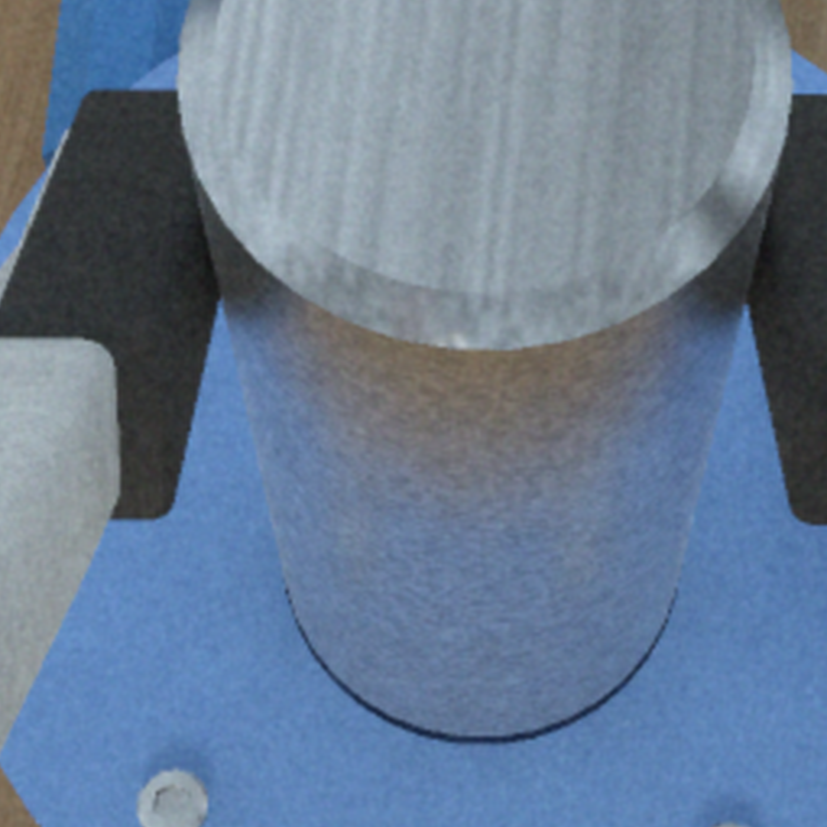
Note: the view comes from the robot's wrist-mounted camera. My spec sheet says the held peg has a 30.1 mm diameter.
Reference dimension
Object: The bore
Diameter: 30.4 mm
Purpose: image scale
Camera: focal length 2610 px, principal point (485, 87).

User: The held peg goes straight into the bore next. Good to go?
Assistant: Yes. It's lined up and straight, so push it straight in.

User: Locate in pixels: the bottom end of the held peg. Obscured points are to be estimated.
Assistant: (481, 543)

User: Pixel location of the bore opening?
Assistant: (481, 544)

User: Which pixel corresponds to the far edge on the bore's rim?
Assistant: (482, 357)

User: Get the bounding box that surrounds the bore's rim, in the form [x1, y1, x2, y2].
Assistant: [281, 357, 680, 744]

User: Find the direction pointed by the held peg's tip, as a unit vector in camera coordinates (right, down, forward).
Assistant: [0.00, 0.45, 0.89]

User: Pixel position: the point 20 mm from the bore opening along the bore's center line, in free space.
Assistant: (482, 457)

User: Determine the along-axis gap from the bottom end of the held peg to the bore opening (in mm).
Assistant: 0

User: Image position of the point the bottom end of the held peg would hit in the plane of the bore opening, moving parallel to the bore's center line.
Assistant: (481, 544)

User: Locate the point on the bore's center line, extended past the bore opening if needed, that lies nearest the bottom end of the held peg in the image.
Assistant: (481, 543)
